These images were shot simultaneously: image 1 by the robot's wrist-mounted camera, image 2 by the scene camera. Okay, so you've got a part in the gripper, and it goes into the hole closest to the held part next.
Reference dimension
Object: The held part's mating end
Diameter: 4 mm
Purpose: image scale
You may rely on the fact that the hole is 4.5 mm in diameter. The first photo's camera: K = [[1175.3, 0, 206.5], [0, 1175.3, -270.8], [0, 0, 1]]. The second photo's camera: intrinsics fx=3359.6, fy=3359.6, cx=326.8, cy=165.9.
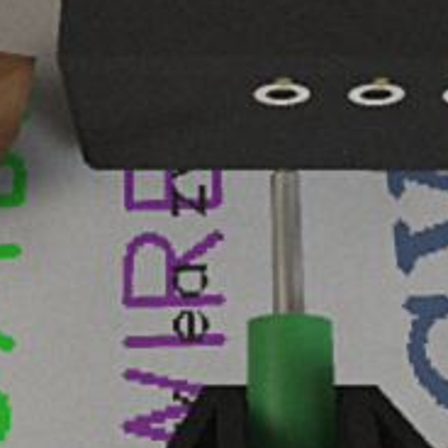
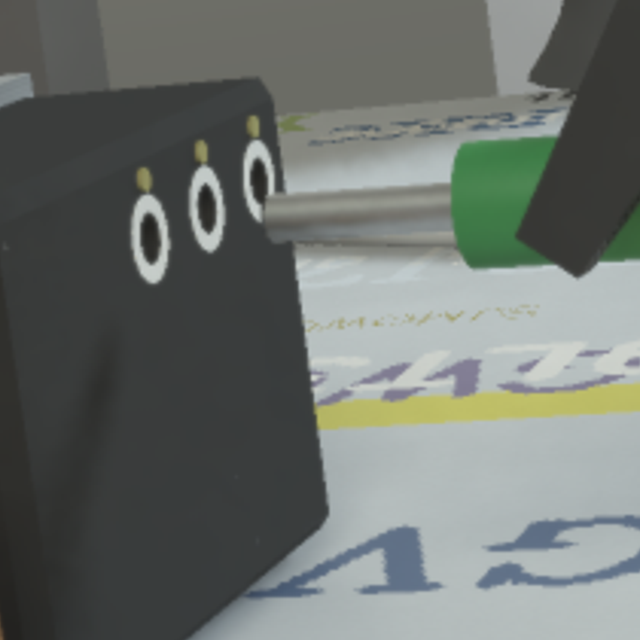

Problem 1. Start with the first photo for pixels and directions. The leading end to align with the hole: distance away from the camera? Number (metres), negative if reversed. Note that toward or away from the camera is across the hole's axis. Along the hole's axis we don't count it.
0.0010
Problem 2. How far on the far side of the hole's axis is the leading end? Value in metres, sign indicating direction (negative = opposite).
-0.0010
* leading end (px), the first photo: x=284, y=171
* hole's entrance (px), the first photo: x=281, y=94
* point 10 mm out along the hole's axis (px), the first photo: x=284, y=168
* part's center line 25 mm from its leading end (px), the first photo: x=291, y=387
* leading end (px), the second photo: x=266, y=218
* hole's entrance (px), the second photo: x=150, y=238
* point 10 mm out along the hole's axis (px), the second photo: x=259, y=230
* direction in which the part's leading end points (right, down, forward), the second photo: [-0.93, 0.06, 0.36]
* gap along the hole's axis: 0.0108 m
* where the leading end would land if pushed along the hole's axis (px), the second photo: x=148, y=227
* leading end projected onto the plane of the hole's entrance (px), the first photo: x=282, y=91
